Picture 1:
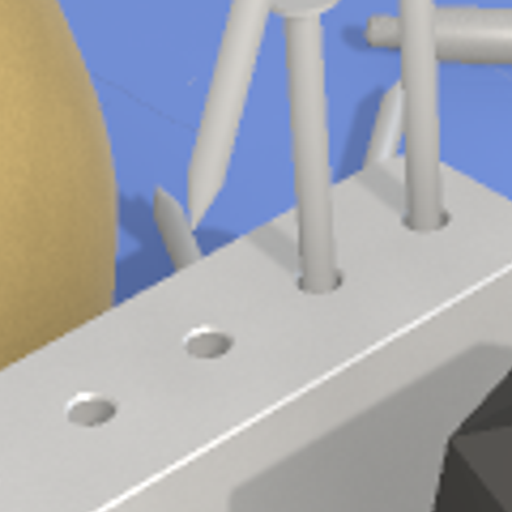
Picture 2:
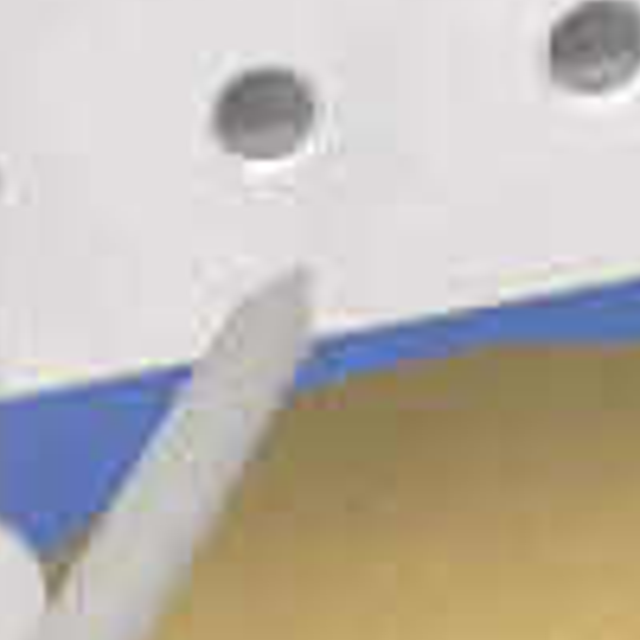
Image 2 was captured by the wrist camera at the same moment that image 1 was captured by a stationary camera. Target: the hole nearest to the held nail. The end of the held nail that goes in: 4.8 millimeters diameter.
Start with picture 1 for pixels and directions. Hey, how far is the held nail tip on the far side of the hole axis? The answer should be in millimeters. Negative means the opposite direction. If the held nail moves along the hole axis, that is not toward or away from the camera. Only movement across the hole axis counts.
-0.3

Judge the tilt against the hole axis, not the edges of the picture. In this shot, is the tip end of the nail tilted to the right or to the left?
It's tilted to the left.

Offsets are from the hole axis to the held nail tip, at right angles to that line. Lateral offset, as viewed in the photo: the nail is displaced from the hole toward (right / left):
Left

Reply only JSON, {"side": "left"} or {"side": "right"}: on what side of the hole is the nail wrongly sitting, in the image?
{"side": "left"}

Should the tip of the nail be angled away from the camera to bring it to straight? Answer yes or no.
yes

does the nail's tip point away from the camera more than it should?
no
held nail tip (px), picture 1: [192, 228]
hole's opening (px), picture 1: [207, 342]
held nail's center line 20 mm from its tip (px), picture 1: [228, 89]
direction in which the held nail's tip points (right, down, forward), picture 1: [-0.27, 0.87, 0.42]
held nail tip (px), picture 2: [304, 271]
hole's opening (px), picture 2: [266, 121]
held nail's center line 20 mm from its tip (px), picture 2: [200, 449]
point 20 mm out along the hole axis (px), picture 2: [293, 282]
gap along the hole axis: 18.8 mm
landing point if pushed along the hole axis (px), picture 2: [278, 120]
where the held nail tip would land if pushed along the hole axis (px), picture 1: [202, 344]
